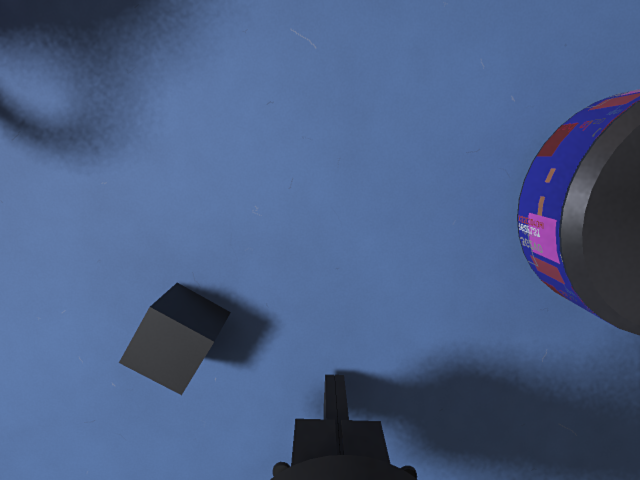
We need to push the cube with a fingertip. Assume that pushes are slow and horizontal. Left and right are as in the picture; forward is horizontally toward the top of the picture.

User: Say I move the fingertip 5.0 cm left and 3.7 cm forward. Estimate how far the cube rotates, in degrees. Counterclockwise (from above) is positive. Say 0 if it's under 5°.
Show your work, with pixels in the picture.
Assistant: The push goes from [333, 392] to [214, 314].
In the picture, it goes mostly left.
The center of mass is at [179, 335]. Projected to the push's height, it's at [186, 325].
The push's line passes above the center of mass.
Pushing left, above the center of mass, turns it counterclockwise.
Answer: 31

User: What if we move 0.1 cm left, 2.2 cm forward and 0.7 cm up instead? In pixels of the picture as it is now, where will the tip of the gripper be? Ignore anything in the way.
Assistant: [332, 356]
